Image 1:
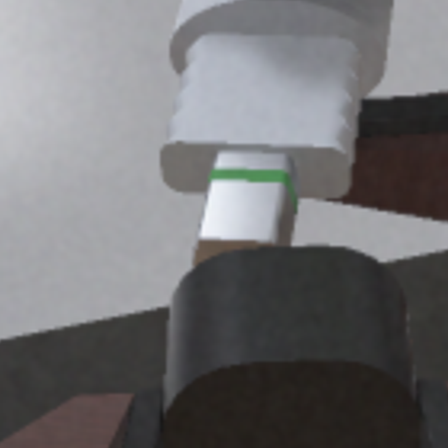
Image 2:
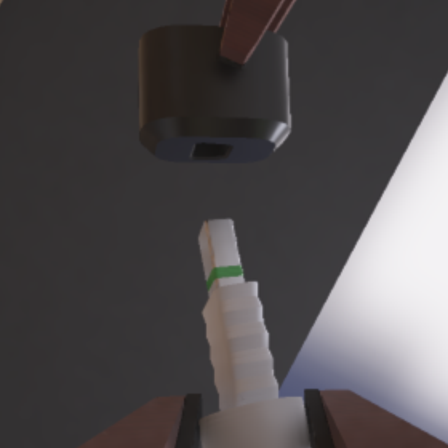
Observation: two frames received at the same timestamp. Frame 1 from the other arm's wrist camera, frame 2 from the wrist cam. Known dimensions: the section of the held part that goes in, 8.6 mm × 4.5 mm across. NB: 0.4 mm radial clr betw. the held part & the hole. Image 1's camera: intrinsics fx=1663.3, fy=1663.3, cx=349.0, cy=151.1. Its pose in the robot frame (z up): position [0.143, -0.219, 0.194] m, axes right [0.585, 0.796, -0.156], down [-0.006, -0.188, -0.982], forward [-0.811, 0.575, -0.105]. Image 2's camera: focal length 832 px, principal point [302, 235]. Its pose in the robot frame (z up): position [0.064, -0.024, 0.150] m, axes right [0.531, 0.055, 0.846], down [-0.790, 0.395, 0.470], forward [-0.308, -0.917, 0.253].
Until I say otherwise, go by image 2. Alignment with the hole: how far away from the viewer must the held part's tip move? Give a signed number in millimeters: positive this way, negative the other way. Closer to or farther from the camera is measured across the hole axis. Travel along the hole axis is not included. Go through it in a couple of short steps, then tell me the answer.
Image 2: leading end at [214, 227], hole at [211, 152]
Image 1: leading end at [237, 257], hole at [279, 343]
Let g be the gap along the axis, d the offset away from image 2's camera, and s the offset to the right in image 2
s ≈ 0.3 mm
In image 2 it looks 11.6 mm out along the axis: 0.96 g + 0.26 d = 11.6
In image 1 it looks -3.5 mm across the axis (right is positive): -0.99 d + 0.12 s = -3.5
Solving: g = 11.1 mm, d = 3.6 mm
Final answer: -3.6
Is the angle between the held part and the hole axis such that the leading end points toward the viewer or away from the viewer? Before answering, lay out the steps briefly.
If it were straight, the held part would be seen about 80° from end-on
It's seen about 73° from end-on
Its back end leans 80 - 73 = 7° toward the viewer, so its leading end points away from the viewer
Final answer: away
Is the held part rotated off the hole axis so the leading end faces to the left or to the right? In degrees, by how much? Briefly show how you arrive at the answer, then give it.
Leading end at [214, 227]
30 mm back along its center line: [251, 420]
If it were straight, that would be at [220, 424]
The difference has a component of 31.0 px to the right
At about 6.8 px/mm, that's 31.0 / 6.8 = 4.6 mm
Its back end leans asin(4.6 / 30) = 9° that way, so its leading end points to the left
Final answer: 9° left
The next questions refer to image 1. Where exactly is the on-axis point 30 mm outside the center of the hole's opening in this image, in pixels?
[273, 145]
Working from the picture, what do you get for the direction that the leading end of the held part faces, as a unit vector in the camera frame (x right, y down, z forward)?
[-0.09, 0.65, -0.75]
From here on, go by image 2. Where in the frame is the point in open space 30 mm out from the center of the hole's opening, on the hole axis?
[216, 349]
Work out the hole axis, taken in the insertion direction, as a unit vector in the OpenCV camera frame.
[-0.04, -0.99, 0.16]
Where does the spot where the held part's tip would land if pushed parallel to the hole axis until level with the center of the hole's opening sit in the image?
[213, 158]
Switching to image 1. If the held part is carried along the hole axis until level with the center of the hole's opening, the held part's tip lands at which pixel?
[236, 337]
